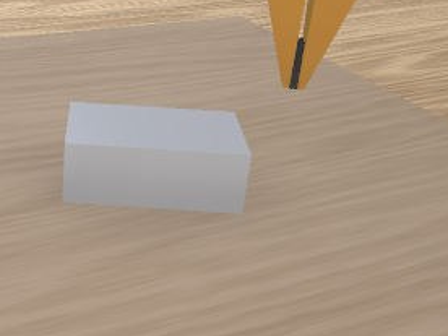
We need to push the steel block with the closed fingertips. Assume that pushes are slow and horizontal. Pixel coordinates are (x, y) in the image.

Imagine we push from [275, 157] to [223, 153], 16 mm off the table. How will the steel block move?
It slides along with almost no turn.
